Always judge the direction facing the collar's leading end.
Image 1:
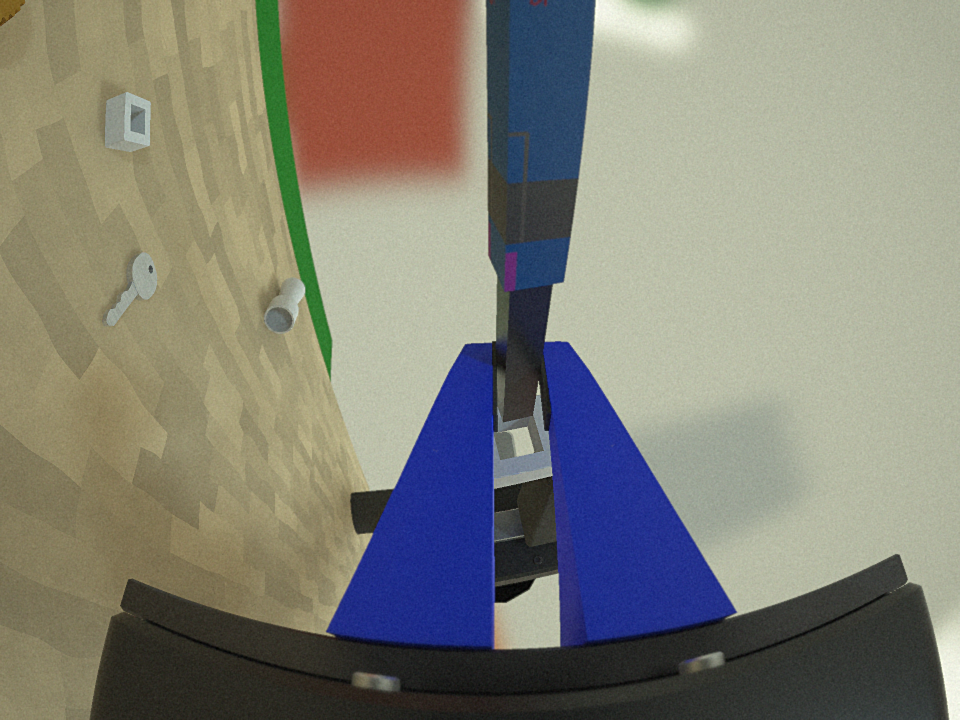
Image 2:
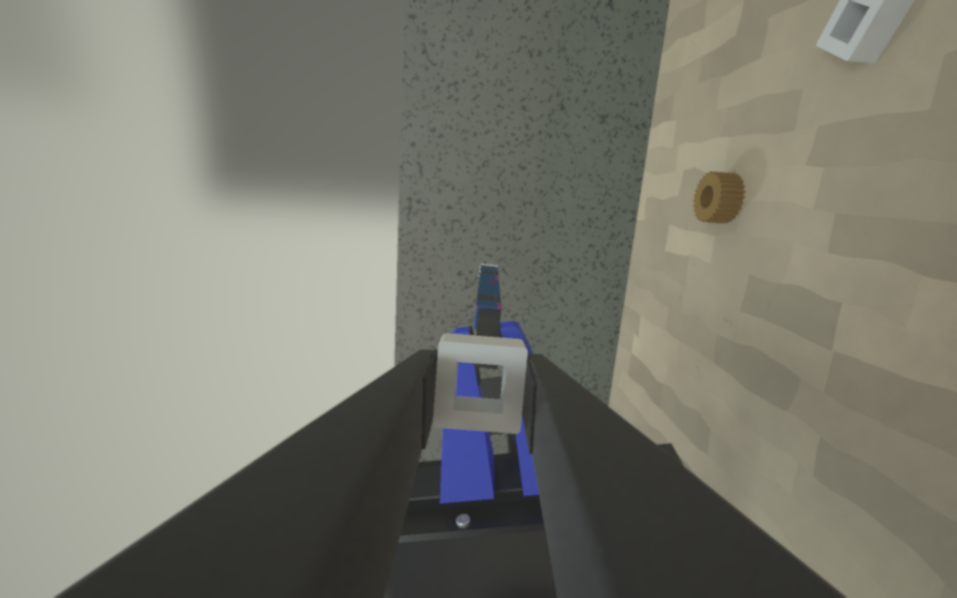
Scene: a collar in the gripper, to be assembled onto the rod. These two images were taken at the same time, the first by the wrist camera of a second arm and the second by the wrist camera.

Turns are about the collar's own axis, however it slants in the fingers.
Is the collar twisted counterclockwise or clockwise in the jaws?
Counterclockwise
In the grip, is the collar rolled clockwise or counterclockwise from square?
Counterclockwise
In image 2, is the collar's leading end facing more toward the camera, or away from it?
Away
